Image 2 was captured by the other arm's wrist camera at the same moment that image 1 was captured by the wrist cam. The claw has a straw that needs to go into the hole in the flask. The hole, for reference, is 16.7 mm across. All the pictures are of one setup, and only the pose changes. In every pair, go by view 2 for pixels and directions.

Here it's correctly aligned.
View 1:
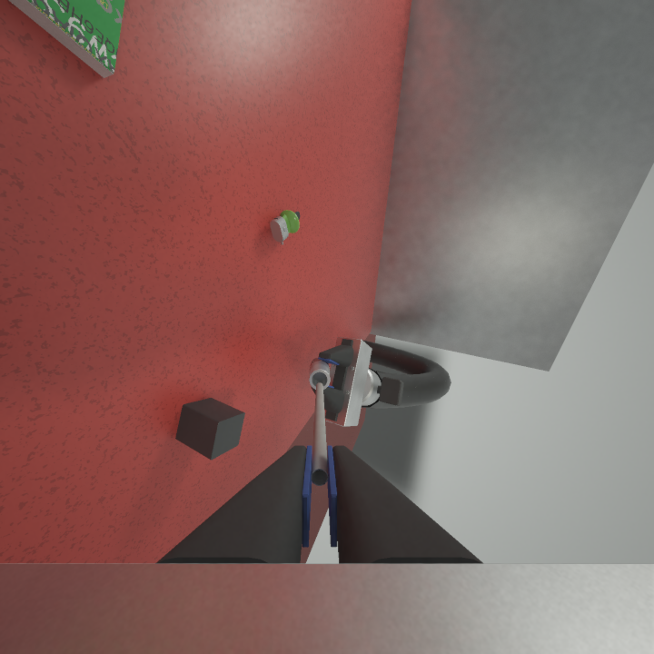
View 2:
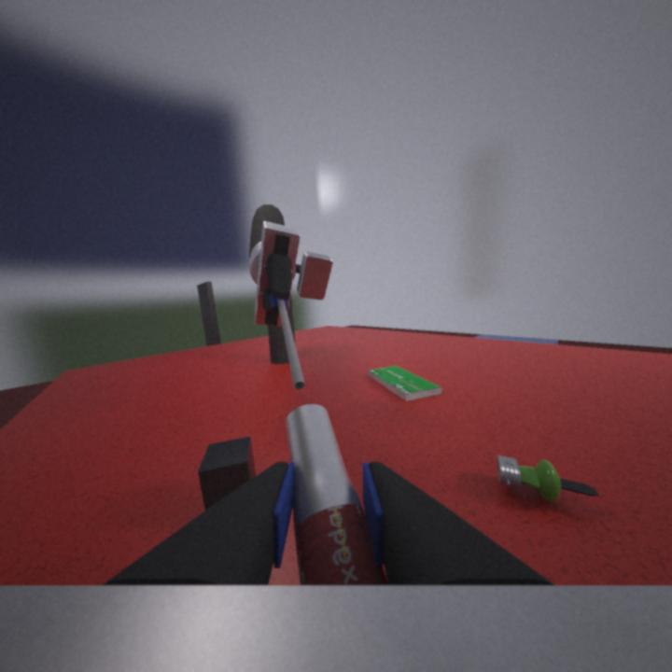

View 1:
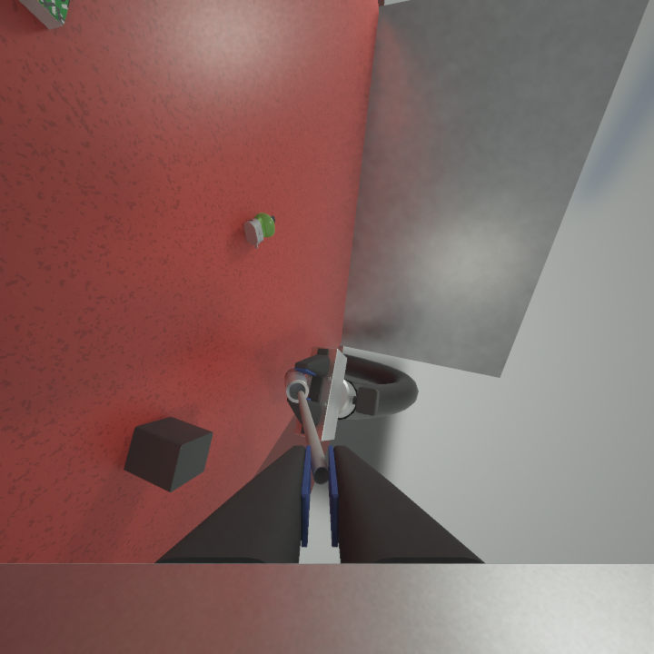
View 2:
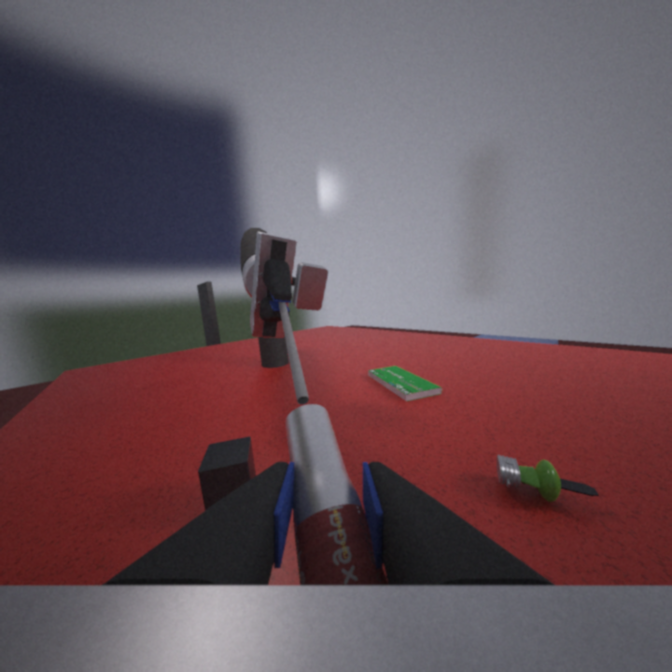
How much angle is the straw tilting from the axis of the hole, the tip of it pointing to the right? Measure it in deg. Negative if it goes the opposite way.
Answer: 0
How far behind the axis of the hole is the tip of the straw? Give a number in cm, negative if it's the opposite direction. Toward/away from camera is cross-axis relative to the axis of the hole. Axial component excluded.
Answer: -0.30
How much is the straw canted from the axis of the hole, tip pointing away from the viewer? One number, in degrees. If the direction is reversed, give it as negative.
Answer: 0
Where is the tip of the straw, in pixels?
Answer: (303, 400)

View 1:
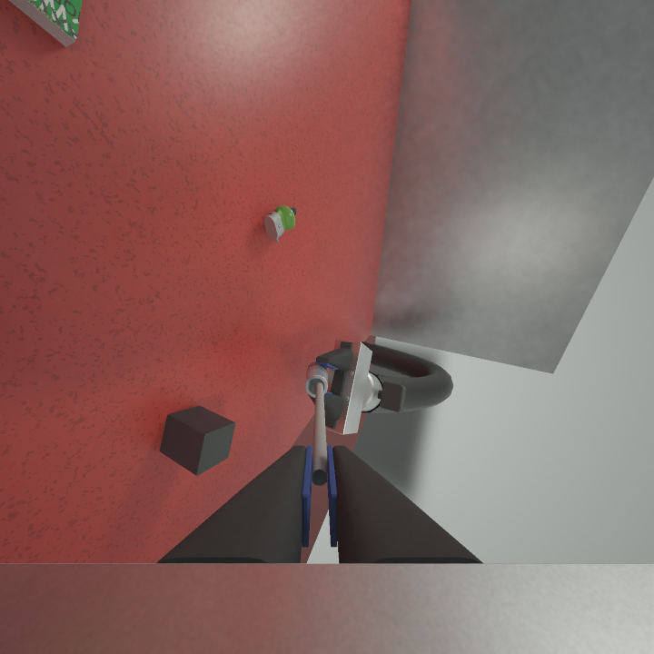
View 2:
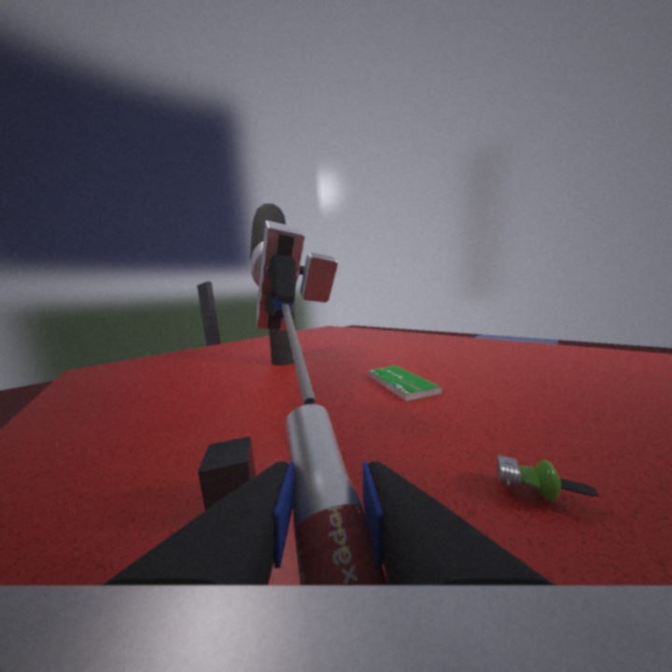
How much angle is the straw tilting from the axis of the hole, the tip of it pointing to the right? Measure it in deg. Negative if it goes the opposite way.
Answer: 0
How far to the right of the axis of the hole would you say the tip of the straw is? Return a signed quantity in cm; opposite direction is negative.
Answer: 0.35
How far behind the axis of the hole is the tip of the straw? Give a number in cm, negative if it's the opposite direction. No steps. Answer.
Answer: -0.21
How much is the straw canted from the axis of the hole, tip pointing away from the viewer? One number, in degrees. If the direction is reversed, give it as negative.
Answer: 0
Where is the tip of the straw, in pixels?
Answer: (309, 401)

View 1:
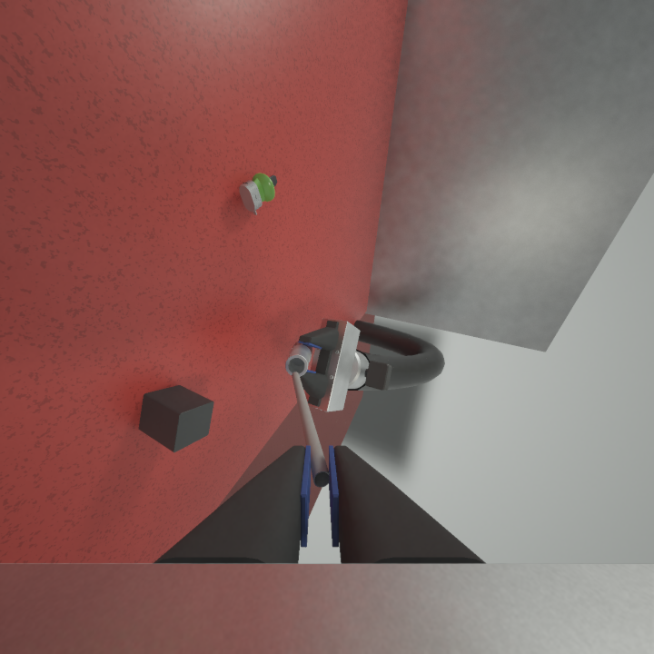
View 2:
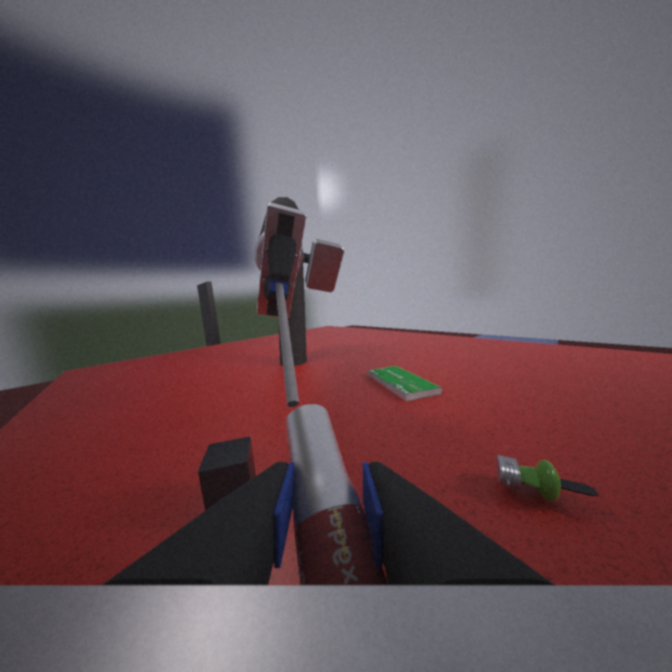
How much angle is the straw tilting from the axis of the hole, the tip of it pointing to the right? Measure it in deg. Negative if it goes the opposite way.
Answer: -3
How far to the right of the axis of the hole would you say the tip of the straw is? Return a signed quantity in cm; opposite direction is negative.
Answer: -0.58
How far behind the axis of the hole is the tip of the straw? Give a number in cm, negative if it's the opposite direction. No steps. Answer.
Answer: -0.17
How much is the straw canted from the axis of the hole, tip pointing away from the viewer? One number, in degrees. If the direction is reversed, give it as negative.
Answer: 10
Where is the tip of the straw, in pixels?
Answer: (292, 404)
